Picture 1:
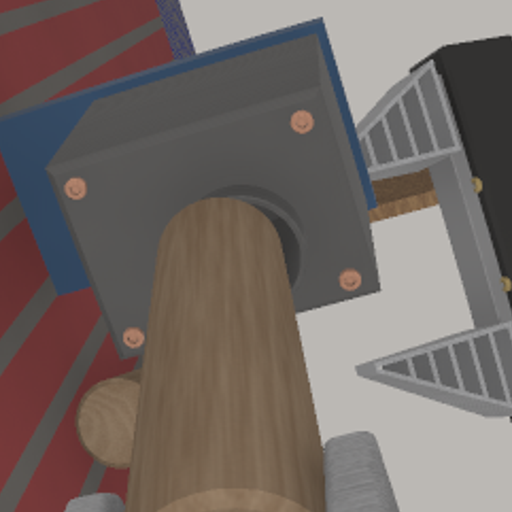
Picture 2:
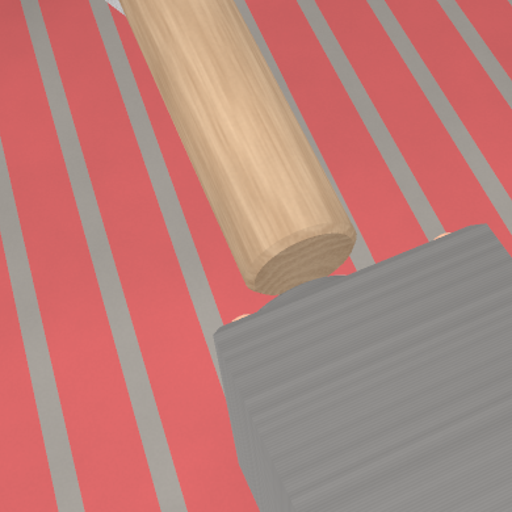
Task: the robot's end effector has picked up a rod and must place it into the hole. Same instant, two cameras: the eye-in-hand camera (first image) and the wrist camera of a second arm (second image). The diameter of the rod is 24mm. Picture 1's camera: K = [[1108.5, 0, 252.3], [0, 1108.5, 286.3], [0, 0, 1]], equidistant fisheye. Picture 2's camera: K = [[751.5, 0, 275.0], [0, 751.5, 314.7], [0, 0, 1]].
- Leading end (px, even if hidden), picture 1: (219, 255)
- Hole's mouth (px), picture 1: (241, 259)
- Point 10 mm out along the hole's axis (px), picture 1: (238, 278)
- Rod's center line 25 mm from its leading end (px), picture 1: (221, 302)
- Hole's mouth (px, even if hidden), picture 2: (301, 320)
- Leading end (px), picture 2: (304, 265)
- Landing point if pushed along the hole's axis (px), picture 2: (330, 312)
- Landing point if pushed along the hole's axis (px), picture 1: (223, 233)
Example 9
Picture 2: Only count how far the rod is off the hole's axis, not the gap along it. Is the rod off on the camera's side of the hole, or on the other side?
the other side
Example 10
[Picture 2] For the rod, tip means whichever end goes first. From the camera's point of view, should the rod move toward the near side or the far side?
Toward the near side.
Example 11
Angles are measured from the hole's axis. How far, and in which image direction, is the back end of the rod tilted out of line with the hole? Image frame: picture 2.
3° to the right
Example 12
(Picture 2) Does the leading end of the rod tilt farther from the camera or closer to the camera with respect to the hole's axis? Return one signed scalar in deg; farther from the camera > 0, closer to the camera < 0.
+5
